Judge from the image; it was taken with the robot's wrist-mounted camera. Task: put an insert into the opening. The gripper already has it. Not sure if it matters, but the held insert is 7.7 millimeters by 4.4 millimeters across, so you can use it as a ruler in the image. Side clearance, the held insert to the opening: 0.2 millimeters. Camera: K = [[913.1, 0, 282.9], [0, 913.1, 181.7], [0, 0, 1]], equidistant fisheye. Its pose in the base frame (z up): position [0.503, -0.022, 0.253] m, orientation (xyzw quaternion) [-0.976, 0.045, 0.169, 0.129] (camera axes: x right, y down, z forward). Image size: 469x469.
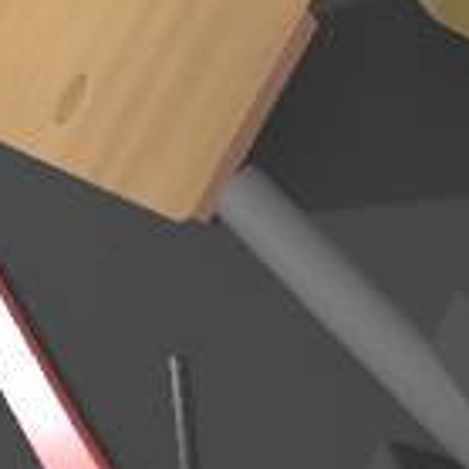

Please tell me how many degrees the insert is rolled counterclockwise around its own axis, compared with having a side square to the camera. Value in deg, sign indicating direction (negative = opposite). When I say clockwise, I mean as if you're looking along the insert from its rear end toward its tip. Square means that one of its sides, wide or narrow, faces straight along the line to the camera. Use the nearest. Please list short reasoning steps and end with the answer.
Across its tip, its midline runs from (217, 212) to (252, 164)
Square to the camera, that would run from (212, 210) to (256, 166)
So it's rolled about 19° counterclockwise
Answer: 19
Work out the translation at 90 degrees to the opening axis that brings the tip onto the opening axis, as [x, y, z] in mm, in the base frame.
[0.0, 0.0, -0.9]
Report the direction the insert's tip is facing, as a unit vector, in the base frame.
[-0.66, 0.75, 0.01]
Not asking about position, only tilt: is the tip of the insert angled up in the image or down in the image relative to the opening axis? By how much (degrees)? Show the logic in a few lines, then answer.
Tip at (234, 188)
30 mm back along its center line: (408, 362)
If it were straight, that would be at (449, 304)
The difference has a component of 70.7 px down in the image
At about 9.05 px/mm, that's 70.7 / 9.05 = 7.8 mm
Its rear end leans asin(7.8 / 30) = 15° that way, so its tip points up in the image
Answer: Up, 15°
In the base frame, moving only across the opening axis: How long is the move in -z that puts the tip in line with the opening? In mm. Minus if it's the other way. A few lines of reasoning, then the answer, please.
Move down in the image ≈ 0.0 mm, along [-0.55, -0.83, -0.02]
Move away from the camera ≈ 0.9 mm, along [0.01, 0.01, -1.00]
z: 0.0 × -0.02 + 0.9 × -1.0 = -0.9 mm
Answer: 0.9
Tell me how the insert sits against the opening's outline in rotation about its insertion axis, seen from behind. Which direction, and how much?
Counterclockwise, 13 degrees
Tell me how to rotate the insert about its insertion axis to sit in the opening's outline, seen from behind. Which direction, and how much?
Clockwise, 13 degrees
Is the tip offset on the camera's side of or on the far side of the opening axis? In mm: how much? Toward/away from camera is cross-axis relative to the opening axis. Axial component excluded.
Camera's side, 0.9 mm
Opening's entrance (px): (72, 100)
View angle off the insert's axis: 64°
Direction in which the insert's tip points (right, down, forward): [-0.66, -0.64, 0.40]
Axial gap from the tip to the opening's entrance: 29.3 mm
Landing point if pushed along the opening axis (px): (68, 98)
